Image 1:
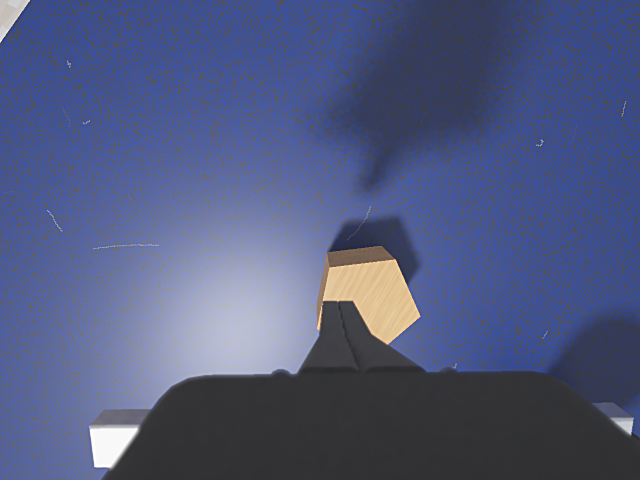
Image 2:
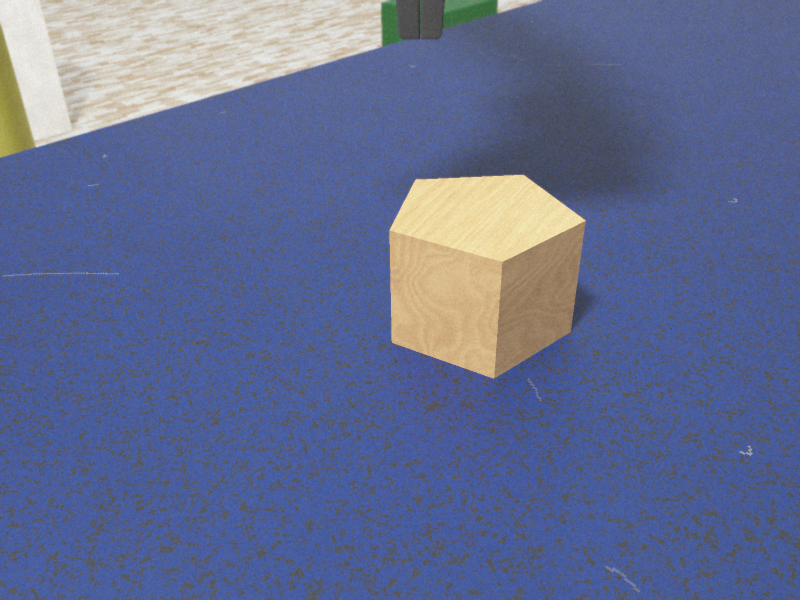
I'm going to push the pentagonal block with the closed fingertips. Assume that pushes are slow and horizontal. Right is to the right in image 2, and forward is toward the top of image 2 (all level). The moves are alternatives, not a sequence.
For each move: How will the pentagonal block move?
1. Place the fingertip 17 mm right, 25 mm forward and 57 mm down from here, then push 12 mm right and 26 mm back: It slides, and turns clockwise by about 10° (seen from above).
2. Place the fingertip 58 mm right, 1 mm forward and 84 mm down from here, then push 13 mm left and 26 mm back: It slides, and turns clockwise by about 25° (seen from above).
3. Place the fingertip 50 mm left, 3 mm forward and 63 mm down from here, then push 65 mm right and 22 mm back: It slides along with almost no turn.
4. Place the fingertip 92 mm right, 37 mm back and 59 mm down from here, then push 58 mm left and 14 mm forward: It slides along with almost no turn.
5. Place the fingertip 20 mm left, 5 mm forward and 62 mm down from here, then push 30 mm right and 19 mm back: It slides along with almost no turn.
